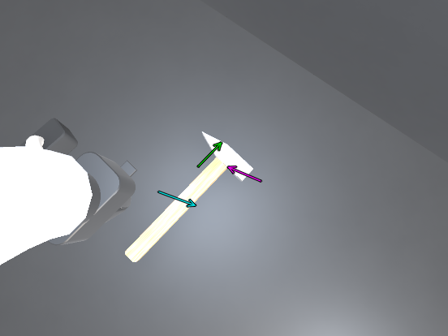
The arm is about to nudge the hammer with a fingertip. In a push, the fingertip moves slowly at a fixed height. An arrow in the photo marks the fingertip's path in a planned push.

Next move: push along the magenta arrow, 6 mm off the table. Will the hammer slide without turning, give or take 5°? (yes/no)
yes
